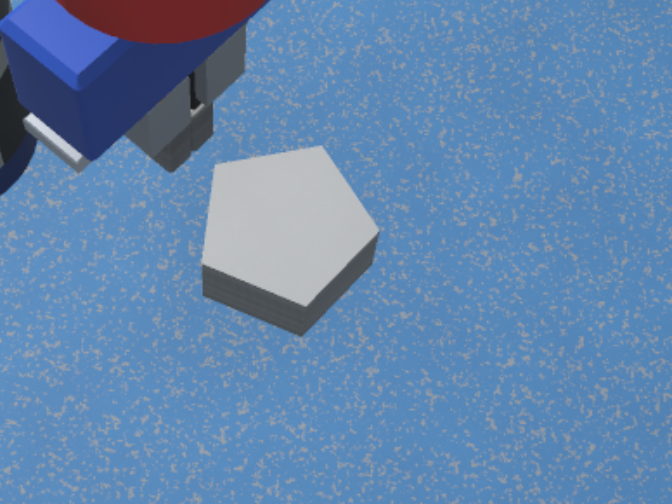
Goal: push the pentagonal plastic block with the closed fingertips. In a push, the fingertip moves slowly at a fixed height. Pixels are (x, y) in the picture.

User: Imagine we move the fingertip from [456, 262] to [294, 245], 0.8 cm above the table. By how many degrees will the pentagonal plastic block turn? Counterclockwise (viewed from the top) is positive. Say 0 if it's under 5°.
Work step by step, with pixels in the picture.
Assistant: In the picture, it goes mostly left.
The center of mass is at [283, 238]. Projected to the push's height, it's at [282, 244].
The push's line passes through the center of mass.
Pushing left, through the center of mass, slides it with almost no turn.
Answer: 0
